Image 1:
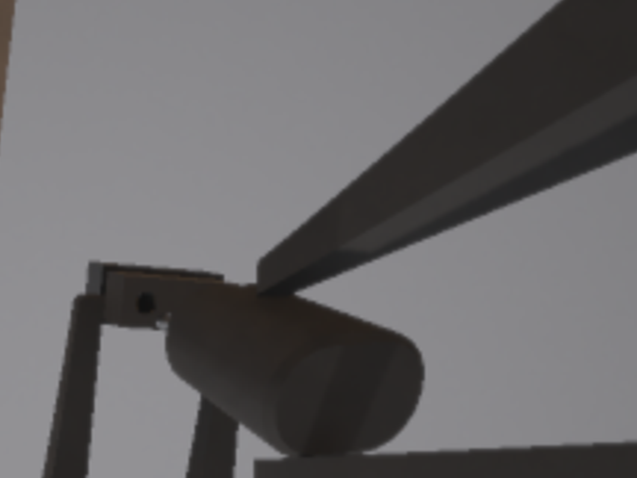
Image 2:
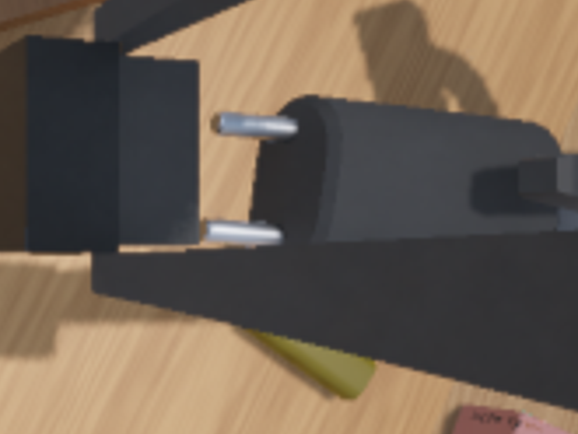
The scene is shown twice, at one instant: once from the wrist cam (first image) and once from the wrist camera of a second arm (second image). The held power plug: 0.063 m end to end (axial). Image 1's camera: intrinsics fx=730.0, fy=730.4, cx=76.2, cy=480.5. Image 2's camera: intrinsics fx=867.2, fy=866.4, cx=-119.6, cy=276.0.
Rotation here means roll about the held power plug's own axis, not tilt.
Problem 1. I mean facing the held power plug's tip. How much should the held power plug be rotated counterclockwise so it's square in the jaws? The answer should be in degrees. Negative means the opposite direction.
8

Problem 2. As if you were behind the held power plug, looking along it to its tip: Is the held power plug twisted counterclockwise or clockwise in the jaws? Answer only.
counterclockwise

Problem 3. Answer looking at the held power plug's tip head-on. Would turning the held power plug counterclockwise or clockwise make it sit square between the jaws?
counterclockwise

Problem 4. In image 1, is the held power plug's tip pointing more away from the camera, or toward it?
away
